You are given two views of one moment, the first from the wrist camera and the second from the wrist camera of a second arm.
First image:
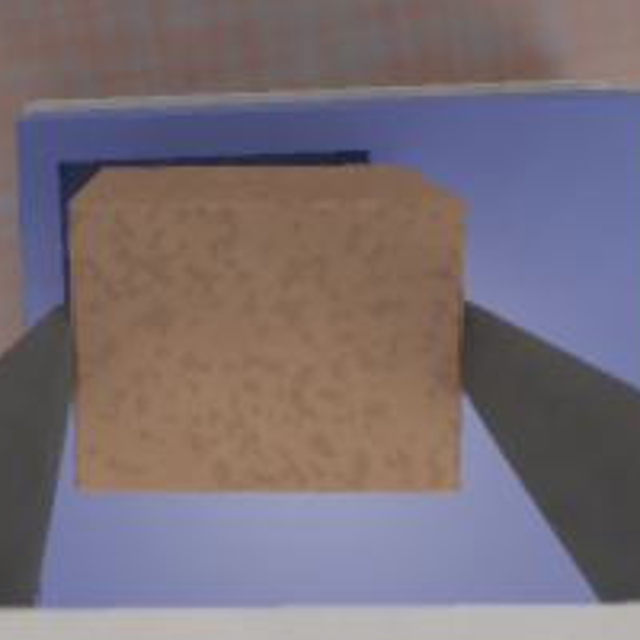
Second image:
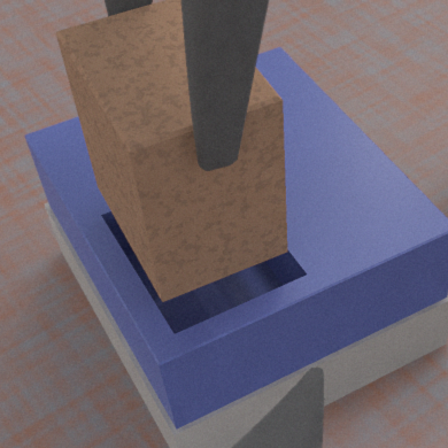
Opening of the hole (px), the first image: (217, 275)
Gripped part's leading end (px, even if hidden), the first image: (253, 278)
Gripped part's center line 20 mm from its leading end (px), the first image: (257, 303)
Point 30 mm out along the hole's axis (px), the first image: (227, 312)
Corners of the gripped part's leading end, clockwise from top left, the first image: (108, 172), (398, 169), (396, 383), (112, 383)
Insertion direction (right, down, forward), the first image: [0.02, -0.12, 0.99]
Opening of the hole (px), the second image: (201, 243)
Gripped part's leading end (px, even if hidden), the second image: (190, 220)
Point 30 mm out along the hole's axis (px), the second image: (184, 152)
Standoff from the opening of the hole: 4.0 mm
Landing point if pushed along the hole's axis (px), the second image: (192, 231)
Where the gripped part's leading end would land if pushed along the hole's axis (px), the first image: (251, 274)

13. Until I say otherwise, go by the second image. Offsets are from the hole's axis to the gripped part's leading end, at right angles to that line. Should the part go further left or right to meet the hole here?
right

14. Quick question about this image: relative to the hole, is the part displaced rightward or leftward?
It's displaced leftward.

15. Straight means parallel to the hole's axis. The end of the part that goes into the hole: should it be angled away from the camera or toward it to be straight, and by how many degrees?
Toward the camera, 2°

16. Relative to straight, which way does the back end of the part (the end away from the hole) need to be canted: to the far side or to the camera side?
Far side

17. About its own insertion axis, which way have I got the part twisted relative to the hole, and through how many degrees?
Clockwise, through 2 degrees.

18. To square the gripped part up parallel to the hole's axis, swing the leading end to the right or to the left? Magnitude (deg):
1° right

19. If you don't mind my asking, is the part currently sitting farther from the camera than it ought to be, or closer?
farther

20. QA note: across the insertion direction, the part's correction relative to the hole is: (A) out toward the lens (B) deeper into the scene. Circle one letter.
A

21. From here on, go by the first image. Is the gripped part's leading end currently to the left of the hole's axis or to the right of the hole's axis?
Right

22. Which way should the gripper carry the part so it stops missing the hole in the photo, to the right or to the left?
It should carry it to the left.

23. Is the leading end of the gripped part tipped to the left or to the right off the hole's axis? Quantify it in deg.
2° right

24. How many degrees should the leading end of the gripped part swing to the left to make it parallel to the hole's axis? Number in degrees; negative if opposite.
2
